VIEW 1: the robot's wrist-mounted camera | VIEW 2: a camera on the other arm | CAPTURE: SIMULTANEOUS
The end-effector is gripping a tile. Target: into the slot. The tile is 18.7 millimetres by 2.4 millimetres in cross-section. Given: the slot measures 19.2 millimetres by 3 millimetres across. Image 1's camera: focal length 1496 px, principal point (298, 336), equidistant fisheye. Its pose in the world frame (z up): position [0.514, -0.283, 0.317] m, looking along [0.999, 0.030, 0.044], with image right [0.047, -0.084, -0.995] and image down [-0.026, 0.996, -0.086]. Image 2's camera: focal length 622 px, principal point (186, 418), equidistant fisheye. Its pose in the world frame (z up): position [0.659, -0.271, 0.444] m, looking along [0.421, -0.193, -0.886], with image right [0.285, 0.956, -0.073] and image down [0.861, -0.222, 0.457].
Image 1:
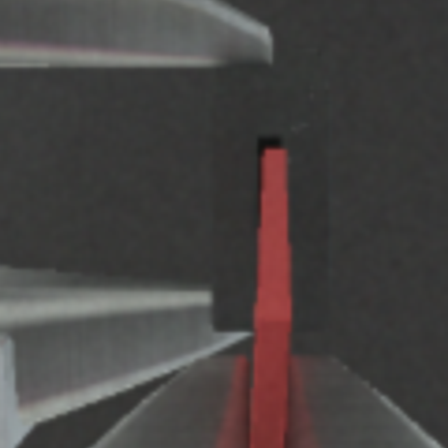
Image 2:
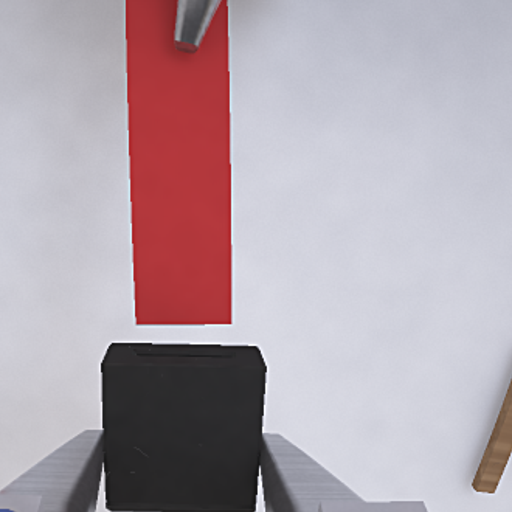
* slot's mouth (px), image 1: (270, 213)
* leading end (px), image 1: (270, 225)
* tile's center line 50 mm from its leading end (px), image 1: (268, 349)
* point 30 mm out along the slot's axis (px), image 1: (271, 286)
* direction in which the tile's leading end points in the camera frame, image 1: [-0.01, -0.29, 0.96]
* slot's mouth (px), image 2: (184, 353)
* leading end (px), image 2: (183, 323)
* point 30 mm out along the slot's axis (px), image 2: (187, 200)
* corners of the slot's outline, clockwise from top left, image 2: (136, 350), (232, 352), (233, 356), (135, 354)
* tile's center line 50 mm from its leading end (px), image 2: (178, 65)
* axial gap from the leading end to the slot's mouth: 6.1 mm
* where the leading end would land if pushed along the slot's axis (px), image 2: (183, 353)
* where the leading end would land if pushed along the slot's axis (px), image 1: (270, 212)

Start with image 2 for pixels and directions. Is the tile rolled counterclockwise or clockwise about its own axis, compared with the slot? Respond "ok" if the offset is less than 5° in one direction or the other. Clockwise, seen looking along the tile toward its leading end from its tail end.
ok

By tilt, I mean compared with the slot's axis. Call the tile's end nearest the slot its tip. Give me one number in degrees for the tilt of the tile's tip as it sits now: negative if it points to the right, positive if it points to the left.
-2°

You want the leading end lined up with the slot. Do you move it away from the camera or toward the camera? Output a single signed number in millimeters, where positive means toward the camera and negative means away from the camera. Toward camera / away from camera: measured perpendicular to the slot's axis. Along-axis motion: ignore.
0.0

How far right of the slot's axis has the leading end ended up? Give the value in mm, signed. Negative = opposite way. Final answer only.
-0.2

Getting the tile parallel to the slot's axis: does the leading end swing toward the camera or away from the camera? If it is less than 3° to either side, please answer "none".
none
